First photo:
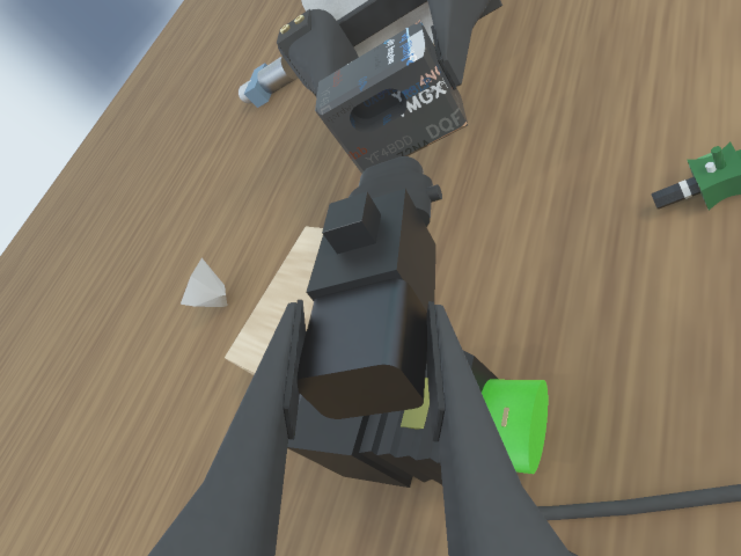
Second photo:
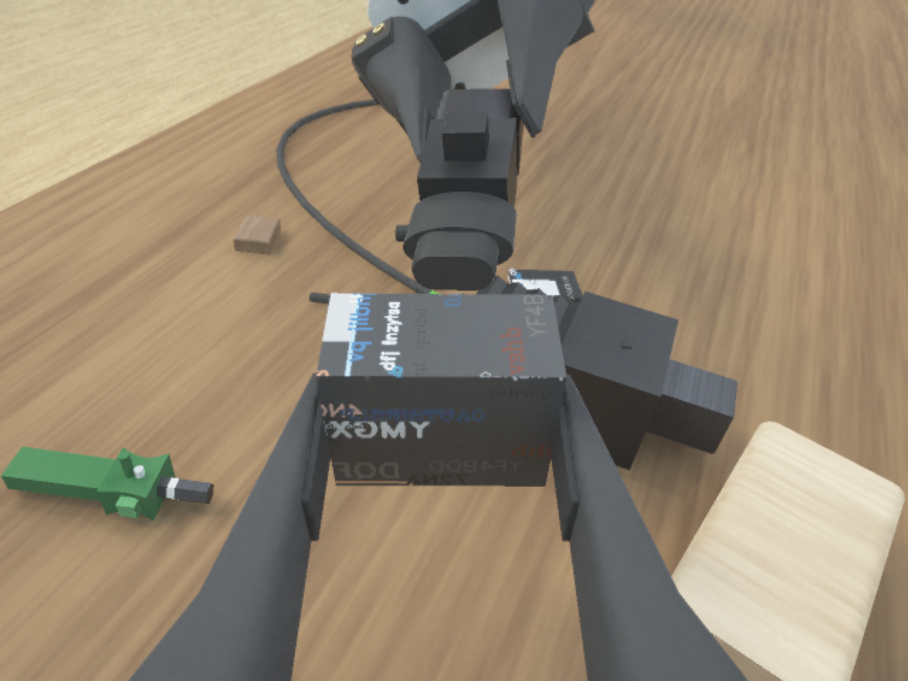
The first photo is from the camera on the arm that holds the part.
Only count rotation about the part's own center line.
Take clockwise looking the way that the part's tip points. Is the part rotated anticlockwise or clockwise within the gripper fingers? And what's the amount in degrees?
anticlockwise, 27.4 degrees
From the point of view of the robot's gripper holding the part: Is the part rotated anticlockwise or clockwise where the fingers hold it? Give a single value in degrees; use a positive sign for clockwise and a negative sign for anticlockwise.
-27.4
